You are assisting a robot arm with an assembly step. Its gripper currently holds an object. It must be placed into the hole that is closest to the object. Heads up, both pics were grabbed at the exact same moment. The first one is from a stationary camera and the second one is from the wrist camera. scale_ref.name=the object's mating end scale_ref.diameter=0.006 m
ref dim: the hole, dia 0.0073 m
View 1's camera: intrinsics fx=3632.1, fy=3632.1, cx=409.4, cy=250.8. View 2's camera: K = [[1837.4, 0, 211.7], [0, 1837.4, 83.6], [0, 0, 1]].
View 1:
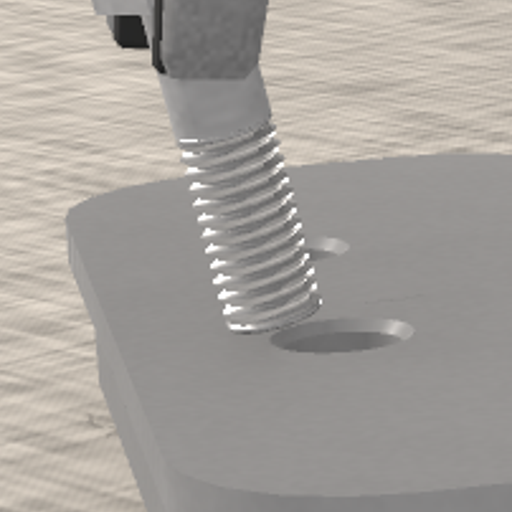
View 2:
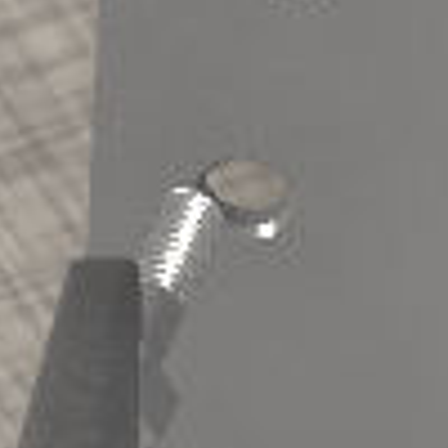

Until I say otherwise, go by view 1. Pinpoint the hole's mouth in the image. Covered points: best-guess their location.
(342, 335)
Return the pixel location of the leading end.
(275, 316)
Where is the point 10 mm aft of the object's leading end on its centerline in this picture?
(231, 156)
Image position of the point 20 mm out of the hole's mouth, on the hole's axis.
(319, 0)
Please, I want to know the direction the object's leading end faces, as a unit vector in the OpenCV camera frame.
[0.24, 0.93, 0.26]
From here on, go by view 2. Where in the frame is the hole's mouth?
(244, 198)
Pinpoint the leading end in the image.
(193, 213)
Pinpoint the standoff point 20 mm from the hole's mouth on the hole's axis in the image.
(218, 366)
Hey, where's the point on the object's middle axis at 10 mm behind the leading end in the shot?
(155, 291)
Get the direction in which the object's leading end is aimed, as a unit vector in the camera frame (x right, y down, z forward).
[0.30, -0.57, 0.77]
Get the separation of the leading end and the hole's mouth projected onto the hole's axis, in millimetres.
1.7 mm
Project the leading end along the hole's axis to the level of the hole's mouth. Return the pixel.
(196, 200)
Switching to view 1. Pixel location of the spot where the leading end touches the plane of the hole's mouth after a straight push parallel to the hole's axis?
(277, 345)
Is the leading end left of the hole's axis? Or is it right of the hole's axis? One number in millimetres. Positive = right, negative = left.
-3.9
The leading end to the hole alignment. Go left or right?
right
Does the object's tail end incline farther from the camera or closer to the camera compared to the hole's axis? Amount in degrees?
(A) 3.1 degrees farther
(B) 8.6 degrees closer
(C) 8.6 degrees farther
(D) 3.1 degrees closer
D
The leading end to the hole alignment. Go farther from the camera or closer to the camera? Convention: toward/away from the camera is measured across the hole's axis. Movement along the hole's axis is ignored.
farther
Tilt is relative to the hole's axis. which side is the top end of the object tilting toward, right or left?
left
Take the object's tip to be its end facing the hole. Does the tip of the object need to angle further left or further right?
Further left
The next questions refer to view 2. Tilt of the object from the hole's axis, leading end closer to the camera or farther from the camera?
closer
